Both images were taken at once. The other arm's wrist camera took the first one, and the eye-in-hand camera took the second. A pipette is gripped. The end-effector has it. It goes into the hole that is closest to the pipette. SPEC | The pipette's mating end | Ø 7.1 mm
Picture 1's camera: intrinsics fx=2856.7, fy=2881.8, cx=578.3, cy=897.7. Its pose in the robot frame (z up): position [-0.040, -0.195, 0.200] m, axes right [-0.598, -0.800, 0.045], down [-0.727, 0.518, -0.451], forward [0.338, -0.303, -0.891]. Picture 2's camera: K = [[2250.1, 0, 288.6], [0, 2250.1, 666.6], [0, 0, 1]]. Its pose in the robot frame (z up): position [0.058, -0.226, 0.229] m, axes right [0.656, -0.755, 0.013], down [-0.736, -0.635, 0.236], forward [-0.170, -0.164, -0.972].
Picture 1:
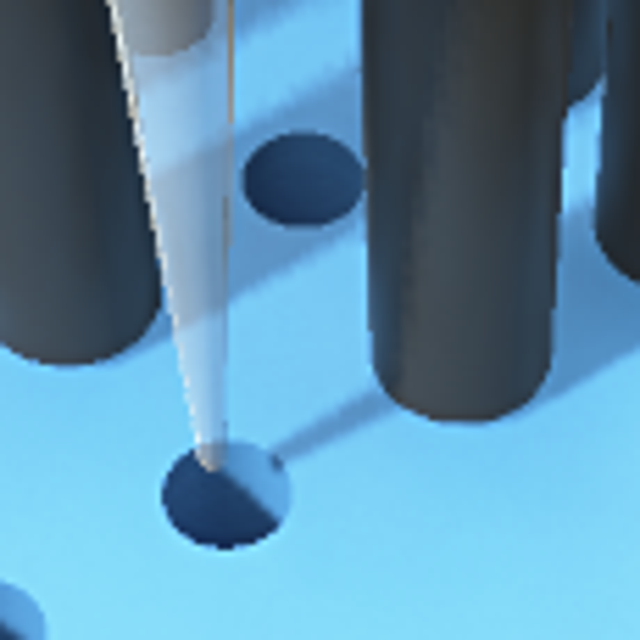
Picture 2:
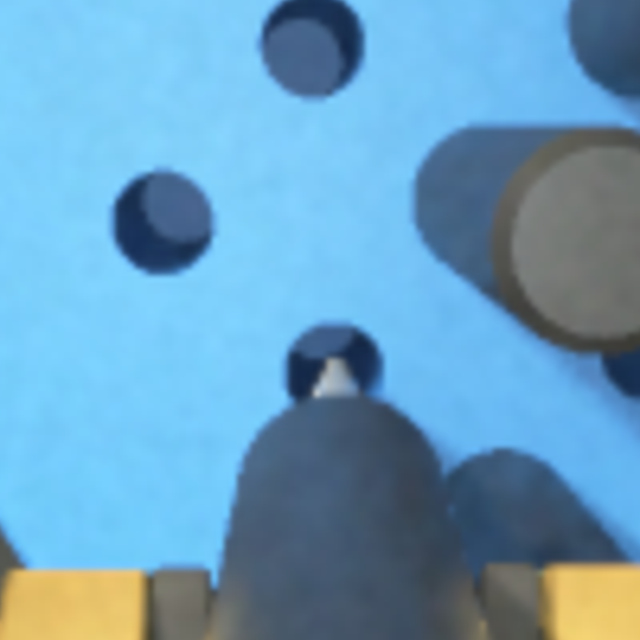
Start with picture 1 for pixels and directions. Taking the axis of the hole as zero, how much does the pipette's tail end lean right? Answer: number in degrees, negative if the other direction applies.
+1
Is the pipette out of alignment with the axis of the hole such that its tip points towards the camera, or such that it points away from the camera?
away
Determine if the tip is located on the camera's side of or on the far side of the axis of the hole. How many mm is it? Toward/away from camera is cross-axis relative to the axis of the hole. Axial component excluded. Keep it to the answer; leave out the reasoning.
far side, 0.3 mm
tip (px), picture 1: [212, 462]
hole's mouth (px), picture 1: [227, 494]
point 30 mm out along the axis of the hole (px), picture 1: [188, 145]
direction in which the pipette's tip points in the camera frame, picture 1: [-0.07, 0.42, 0.90]
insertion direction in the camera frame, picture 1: [-0.05, 0.45, 0.89]
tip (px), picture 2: [336, 368]
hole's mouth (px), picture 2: [334, 373]
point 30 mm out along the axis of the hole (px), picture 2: [349, 425]
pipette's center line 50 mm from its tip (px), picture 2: [340, 495]
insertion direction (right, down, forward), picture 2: [-0.01, -0.24, 0.97]
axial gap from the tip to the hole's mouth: 2.9 mm
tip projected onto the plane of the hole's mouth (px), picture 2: [334, 363]
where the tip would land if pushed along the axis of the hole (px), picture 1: [215, 491]
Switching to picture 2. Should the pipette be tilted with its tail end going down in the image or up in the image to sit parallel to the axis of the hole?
up
